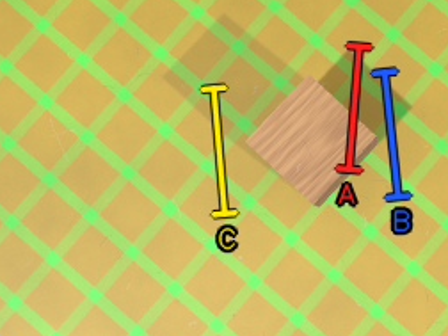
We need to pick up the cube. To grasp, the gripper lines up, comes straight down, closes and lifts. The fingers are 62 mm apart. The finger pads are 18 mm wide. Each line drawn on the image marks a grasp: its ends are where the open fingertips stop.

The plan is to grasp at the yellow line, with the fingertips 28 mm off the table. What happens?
The fingers miss it, and close on air.
